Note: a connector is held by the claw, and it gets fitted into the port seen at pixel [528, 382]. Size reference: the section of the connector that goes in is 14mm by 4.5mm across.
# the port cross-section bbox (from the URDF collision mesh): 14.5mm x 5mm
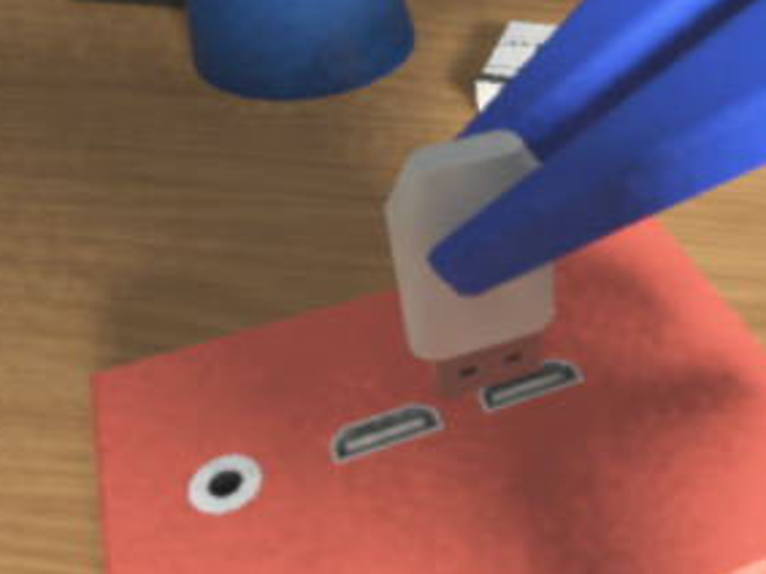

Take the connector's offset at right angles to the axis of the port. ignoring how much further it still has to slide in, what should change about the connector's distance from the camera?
make it farther
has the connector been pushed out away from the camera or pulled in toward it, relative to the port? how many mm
pulled in toward the camera, 7.7 mm
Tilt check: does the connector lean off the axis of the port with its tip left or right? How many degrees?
0°
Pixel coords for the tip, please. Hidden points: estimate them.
(486, 375)
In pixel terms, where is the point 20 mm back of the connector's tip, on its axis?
(476, 263)
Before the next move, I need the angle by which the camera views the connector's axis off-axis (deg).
42
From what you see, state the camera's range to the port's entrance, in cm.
13.7 cm
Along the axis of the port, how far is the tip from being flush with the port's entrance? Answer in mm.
10.9 mm
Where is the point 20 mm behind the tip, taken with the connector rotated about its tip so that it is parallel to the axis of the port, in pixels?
(476, 263)
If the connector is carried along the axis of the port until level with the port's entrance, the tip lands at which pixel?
(491, 425)
